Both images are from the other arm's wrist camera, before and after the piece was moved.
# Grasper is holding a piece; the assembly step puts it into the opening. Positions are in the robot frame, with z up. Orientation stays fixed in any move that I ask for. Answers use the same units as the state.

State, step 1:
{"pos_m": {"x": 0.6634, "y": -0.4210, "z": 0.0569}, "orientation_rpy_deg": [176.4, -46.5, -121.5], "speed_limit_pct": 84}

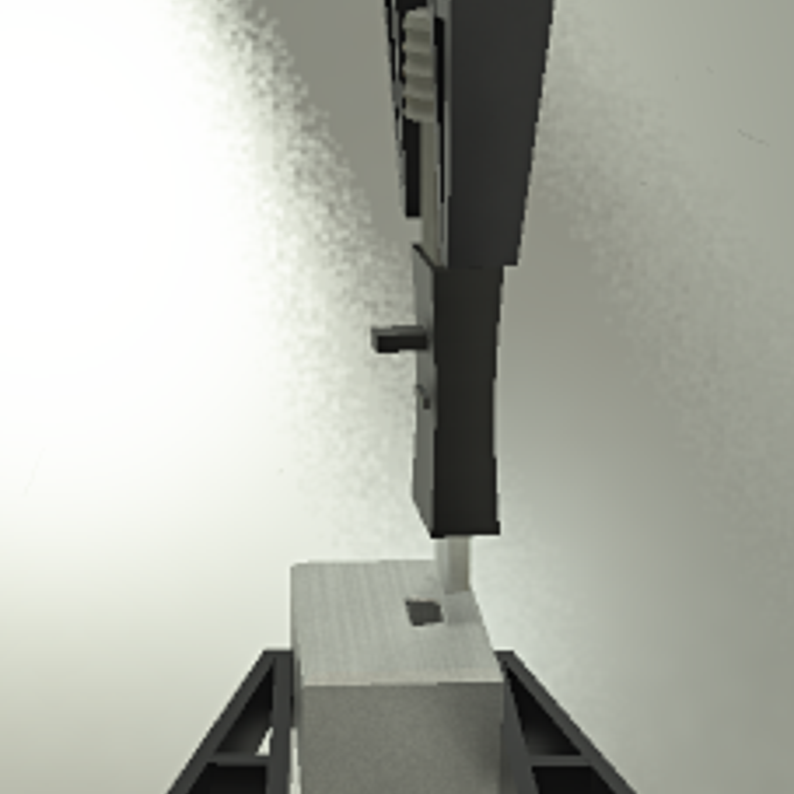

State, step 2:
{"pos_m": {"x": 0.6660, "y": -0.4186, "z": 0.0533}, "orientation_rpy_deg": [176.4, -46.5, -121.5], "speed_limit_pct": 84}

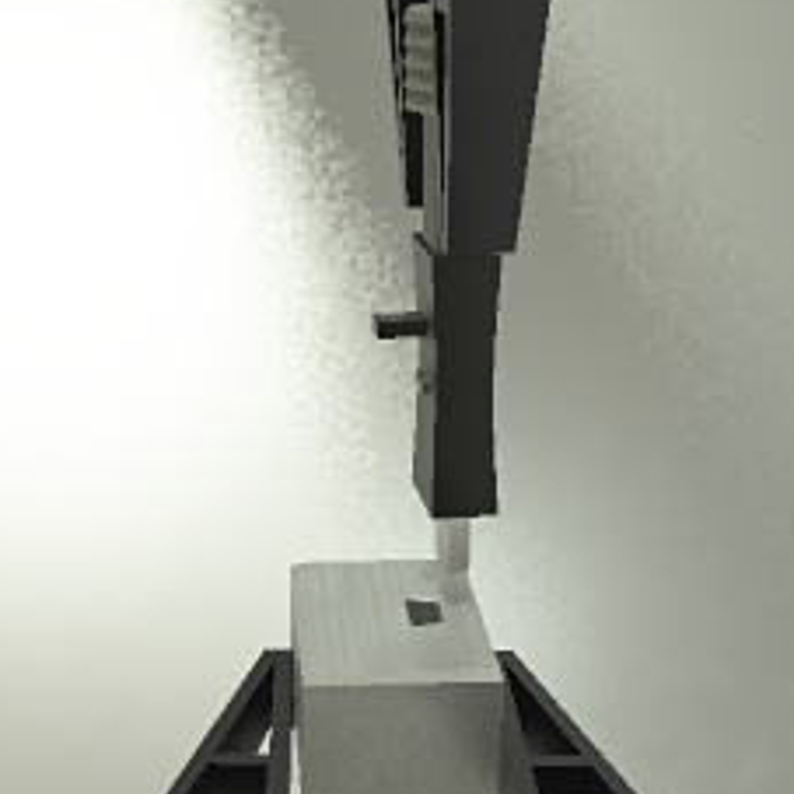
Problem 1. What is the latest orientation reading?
[176.4, -46.5, -121.5]

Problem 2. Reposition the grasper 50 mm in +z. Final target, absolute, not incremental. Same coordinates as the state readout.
{"x": 0.6660, "y": -0.4186, "z": 0.1033}

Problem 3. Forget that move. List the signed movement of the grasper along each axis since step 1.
{"x": 0.0026, "y": 0.0024, "z": -0.0036}
